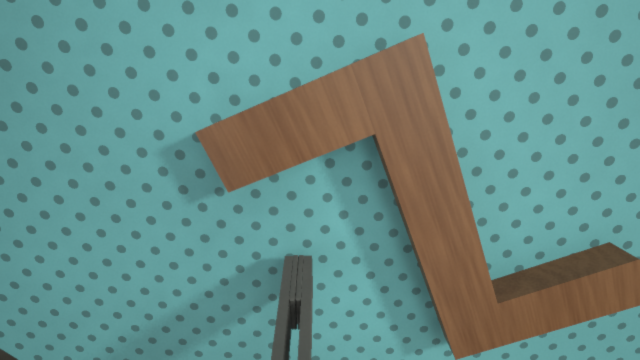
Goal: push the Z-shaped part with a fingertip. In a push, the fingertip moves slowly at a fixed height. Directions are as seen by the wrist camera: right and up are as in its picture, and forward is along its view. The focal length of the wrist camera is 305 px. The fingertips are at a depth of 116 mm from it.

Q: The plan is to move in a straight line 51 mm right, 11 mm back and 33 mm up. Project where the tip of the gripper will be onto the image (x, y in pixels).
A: (444, 183)

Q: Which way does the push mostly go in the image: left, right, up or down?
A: right

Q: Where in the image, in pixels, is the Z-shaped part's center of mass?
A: (436, 219)

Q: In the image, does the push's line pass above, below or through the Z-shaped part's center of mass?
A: Above it

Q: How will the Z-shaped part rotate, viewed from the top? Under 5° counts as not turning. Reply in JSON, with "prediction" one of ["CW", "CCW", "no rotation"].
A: {"prediction": "CW"}
